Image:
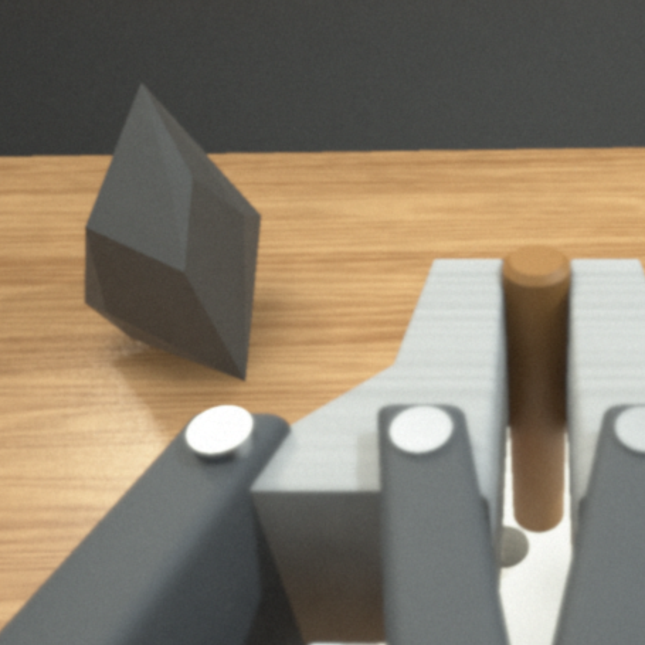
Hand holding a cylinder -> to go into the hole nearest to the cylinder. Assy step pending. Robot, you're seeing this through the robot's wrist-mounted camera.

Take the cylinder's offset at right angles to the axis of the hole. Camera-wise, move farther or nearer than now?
Farther

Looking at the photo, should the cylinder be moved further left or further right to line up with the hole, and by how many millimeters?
Further left, 5 mm

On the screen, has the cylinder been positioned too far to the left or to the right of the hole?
It has been positioned too far to the right.
